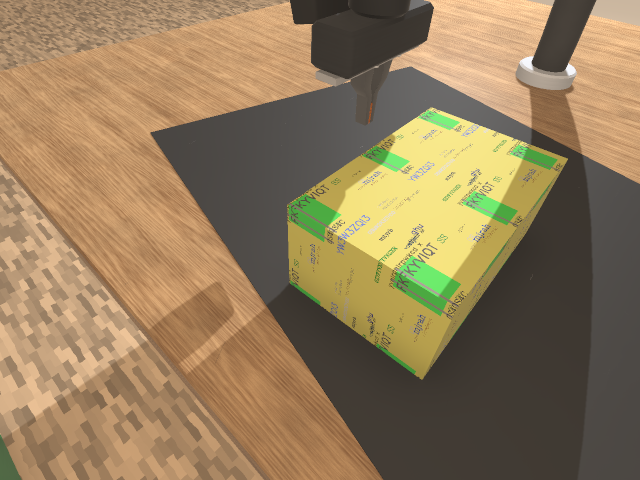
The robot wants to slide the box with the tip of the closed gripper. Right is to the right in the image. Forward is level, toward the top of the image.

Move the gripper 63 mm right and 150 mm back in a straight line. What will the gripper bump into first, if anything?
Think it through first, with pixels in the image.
Path of the gripper's tip: [364, 121] to [471, 230]
Height above the table: 79 mm to 79 mm
After 39 mm, a finger hits the box at [389, 143].
Answer: The box
